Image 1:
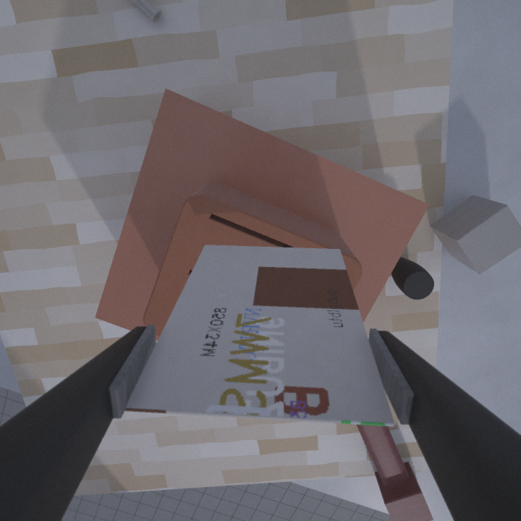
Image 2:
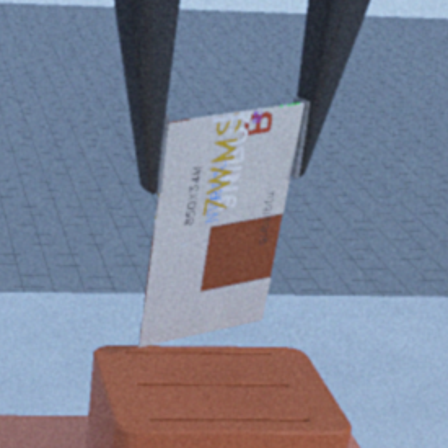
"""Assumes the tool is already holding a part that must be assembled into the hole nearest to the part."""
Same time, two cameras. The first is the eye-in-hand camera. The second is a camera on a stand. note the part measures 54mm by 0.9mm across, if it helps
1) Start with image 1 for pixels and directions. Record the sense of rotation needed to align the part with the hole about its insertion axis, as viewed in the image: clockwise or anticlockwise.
clockwise
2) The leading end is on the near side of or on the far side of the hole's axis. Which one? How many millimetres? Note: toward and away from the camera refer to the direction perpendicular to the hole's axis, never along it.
far side, 1 mm
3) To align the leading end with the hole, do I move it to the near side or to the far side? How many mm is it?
near side, 1 mm
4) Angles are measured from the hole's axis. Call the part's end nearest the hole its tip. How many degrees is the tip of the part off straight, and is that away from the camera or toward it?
7°, toward the camera
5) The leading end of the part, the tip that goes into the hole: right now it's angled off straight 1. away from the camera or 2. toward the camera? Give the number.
2
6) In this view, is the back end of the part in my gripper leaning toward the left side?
Yes
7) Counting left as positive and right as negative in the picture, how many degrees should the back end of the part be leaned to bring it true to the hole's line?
-3°
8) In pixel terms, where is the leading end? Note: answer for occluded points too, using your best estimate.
(271, 247)
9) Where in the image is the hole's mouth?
(271, 241)
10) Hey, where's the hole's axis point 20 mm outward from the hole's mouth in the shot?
(272, 255)
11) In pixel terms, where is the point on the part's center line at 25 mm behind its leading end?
(269, 276)
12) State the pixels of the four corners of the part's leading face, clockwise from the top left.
(208, 244), (336, 248), (336, 250), (208, 246)
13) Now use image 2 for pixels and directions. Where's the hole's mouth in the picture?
(198, 352)
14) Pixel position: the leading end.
(201, 333)
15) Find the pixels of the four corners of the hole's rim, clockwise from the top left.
(125, 350), (269, 352), (270, 354), (126, 353)
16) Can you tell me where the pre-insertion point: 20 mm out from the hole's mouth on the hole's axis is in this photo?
(204, 302)
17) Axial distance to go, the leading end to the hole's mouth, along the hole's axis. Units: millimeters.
8 mm
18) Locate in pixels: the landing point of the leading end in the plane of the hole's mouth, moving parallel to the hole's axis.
(199, 353)
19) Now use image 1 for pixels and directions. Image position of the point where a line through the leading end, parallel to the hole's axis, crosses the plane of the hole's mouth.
(271, 242)
